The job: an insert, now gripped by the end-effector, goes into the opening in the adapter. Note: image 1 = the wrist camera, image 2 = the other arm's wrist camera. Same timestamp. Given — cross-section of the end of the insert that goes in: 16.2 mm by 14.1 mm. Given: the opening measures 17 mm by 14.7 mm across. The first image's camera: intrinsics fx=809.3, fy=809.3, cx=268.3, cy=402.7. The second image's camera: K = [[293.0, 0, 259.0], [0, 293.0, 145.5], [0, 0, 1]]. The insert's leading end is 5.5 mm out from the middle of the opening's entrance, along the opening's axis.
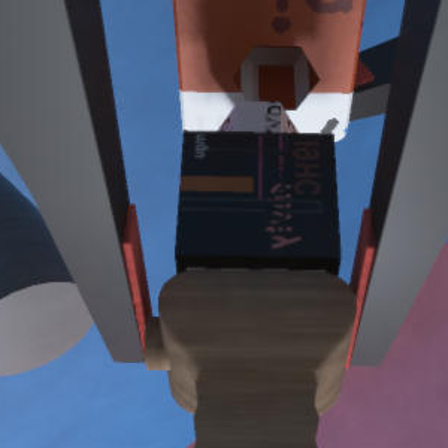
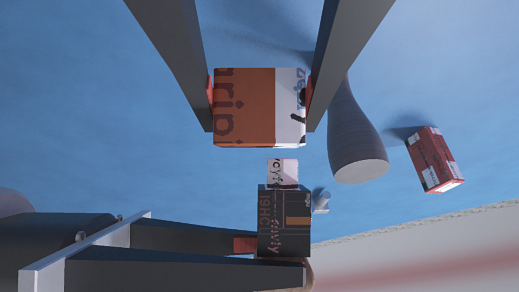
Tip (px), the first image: (258, 129)
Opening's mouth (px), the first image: (276, 79)
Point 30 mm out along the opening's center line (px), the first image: (280, 197)
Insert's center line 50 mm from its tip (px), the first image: (256, 341)
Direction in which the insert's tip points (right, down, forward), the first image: [0.00, -0.87, 0.50]
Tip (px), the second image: (282, 158)
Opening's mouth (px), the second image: (266, 146)
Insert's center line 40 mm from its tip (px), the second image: (281, 244)
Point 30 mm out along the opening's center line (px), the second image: (267, 212)
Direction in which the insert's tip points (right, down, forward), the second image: [0.01, -1.00, 0.03]
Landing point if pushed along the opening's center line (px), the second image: (282, 147)
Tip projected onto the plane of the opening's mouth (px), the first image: (257, 109)
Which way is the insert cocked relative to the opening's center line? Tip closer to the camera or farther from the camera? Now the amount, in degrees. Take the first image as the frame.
Farther, 1°
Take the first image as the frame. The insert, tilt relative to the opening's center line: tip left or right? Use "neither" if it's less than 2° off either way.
neither
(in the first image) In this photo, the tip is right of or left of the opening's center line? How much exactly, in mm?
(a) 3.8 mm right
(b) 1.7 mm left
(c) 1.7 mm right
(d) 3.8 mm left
d
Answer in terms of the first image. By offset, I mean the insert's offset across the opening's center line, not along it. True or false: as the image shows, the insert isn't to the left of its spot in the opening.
False
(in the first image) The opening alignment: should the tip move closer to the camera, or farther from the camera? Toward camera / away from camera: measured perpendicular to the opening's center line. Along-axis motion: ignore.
Closer
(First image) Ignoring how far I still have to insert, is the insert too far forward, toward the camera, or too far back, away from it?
It's too far back.
